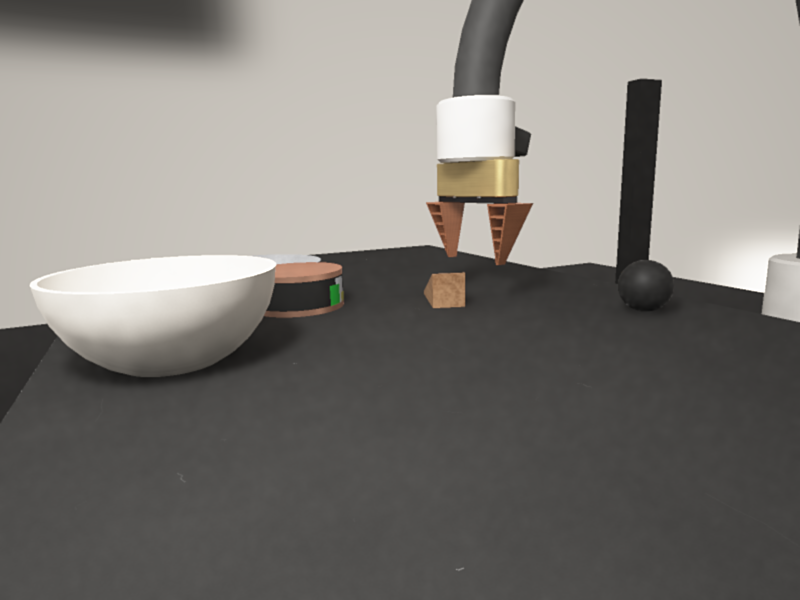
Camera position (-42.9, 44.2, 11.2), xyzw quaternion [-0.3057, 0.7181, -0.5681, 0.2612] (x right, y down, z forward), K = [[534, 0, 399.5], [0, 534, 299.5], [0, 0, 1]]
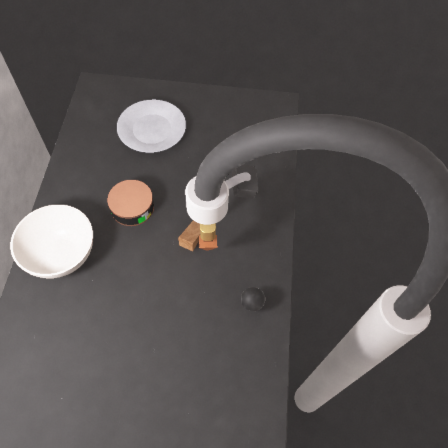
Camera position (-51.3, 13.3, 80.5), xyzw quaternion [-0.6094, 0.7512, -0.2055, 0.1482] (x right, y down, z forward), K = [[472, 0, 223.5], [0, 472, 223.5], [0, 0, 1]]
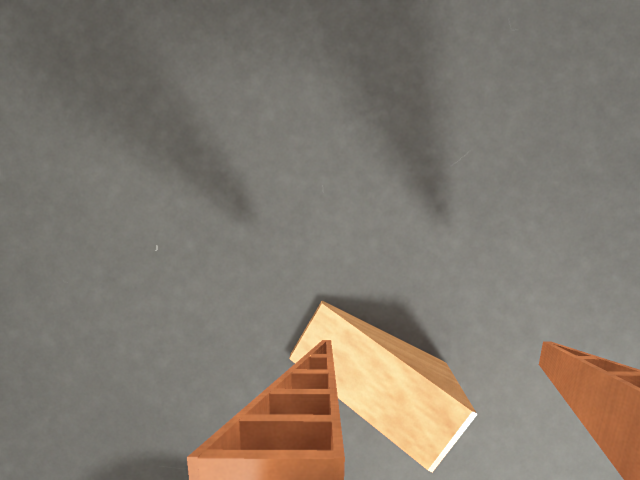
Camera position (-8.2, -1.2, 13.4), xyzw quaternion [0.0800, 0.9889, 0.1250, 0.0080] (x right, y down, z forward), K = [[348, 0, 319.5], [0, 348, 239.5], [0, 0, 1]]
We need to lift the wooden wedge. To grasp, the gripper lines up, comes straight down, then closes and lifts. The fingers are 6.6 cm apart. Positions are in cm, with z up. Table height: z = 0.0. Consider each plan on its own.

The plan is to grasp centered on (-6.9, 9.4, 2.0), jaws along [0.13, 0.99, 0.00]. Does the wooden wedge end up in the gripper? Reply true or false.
false

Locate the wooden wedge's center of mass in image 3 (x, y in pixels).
(390, 382)

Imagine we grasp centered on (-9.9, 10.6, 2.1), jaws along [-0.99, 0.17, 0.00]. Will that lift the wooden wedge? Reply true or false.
false
